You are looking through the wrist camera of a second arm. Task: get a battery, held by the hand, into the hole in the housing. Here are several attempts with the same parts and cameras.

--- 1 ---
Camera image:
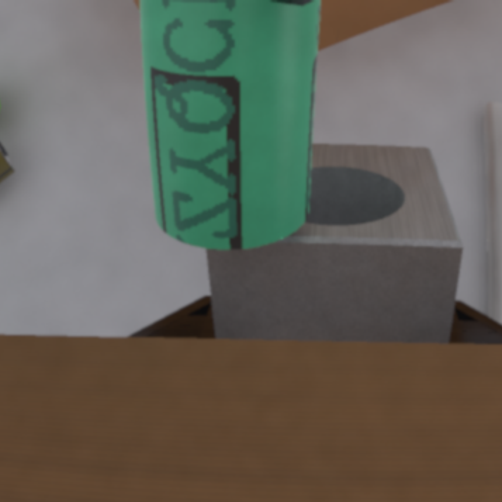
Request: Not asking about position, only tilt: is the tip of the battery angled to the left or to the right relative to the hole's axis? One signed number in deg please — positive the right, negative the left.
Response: -2
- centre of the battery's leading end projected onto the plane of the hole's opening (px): (233, 225)
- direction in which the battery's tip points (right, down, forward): [-0.08, 0.76, 0.65]

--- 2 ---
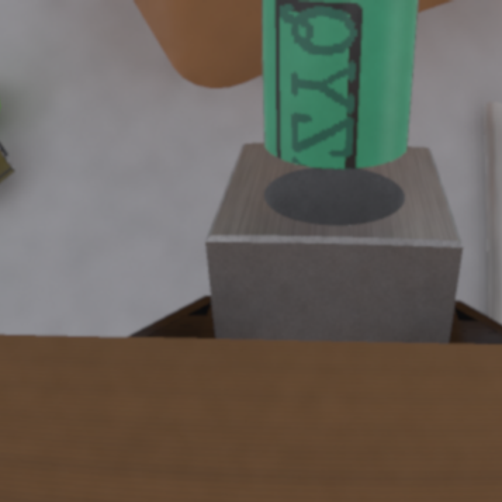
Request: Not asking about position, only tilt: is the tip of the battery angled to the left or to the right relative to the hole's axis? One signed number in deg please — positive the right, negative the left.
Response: 0
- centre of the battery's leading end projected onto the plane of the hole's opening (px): (334, 193)
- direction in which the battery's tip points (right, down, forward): [-0.04, 0.79, 0.61]

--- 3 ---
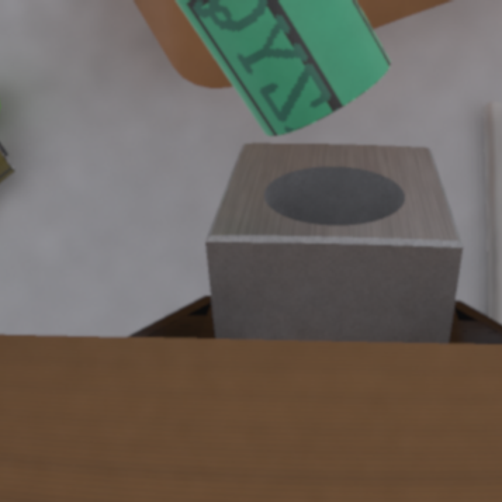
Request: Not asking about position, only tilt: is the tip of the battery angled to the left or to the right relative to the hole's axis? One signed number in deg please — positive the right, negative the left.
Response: +31
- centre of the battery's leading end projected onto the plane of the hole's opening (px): (325, 188)
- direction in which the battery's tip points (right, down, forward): [0.48, 0.69, 0.54]

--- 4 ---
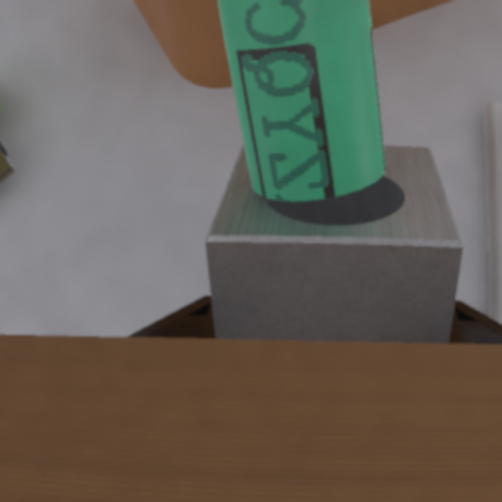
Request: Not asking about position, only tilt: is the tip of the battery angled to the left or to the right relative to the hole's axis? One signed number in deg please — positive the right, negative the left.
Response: +8
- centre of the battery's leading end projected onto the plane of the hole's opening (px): (318, 185)
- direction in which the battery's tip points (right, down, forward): [0.11, 0.81, 0.58]

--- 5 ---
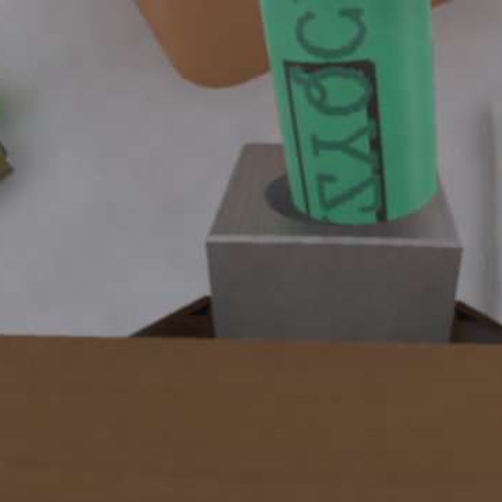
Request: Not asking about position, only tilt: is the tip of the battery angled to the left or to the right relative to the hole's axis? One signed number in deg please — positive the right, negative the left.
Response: +7
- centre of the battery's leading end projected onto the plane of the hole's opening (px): (363, 206)
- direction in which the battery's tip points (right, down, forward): [0.09, 0.74, 0.66]

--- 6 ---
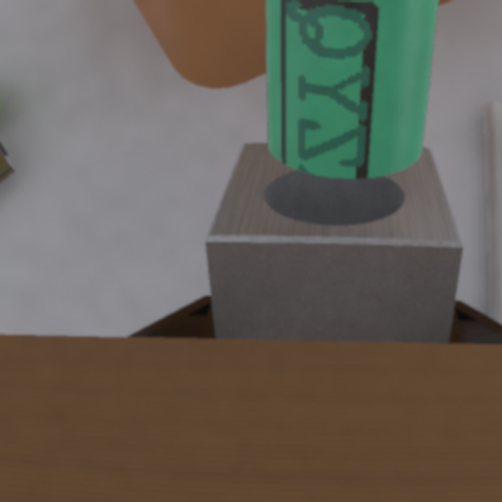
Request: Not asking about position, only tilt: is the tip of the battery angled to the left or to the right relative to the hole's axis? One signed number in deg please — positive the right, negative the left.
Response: -1
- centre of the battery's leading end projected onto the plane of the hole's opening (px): (342, 211)
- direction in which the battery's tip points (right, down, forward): [-0.05, 0.73, 0.68]

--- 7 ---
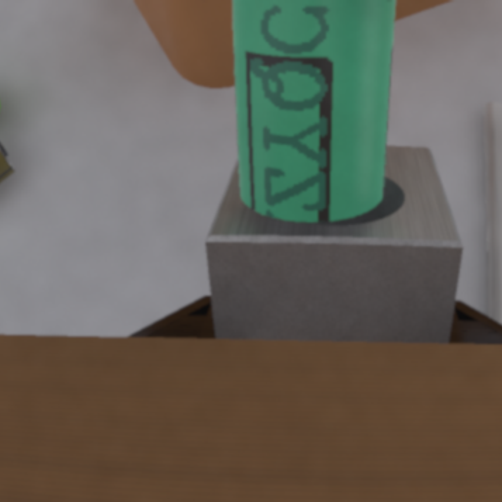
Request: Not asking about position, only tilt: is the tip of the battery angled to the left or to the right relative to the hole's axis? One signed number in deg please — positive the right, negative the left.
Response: 0
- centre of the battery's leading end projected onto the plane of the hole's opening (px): (311, 202)
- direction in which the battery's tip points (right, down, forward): [-0.04, 0.79, 0.61]

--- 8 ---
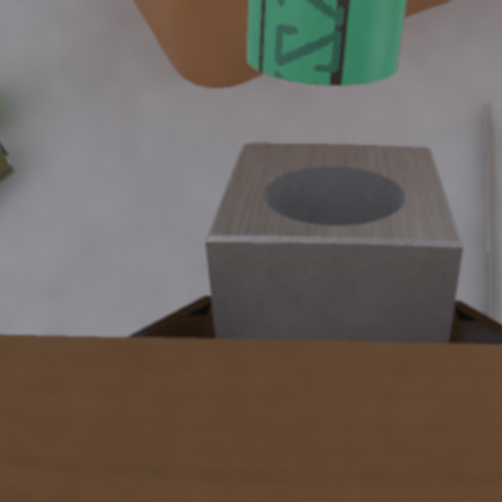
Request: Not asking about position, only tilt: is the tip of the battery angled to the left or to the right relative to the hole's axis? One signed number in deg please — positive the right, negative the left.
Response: -3
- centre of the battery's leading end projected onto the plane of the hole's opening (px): (319, 192)
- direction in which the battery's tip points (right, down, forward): [-0.10, 0.74, 0.67]
